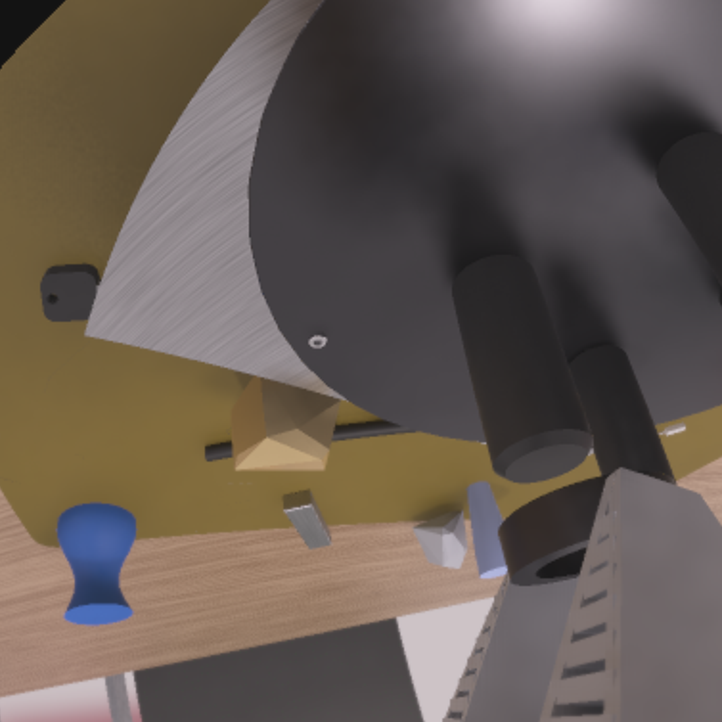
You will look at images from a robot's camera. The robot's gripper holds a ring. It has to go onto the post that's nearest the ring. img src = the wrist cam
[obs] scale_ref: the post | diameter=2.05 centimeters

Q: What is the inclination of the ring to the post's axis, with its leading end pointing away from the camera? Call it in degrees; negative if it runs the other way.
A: 0
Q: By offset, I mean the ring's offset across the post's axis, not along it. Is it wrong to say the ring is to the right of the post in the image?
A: No
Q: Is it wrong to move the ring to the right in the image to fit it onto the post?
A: Yes
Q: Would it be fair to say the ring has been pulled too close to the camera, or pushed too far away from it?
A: pulled
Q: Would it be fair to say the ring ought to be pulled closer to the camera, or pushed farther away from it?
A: pushed
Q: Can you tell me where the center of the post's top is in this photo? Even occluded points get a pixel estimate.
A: [546, 464]
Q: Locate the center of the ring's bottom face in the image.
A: [586, 510]
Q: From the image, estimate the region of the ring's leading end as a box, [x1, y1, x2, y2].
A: [497, 469, 673, 542]
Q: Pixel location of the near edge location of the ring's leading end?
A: [580, 480]
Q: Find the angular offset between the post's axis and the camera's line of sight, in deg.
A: 68
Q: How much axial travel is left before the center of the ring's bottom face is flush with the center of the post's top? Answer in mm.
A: 12.2 mm
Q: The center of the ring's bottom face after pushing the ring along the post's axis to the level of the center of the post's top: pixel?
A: [568, 450]
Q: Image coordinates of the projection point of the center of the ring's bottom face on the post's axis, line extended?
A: [563, 522]
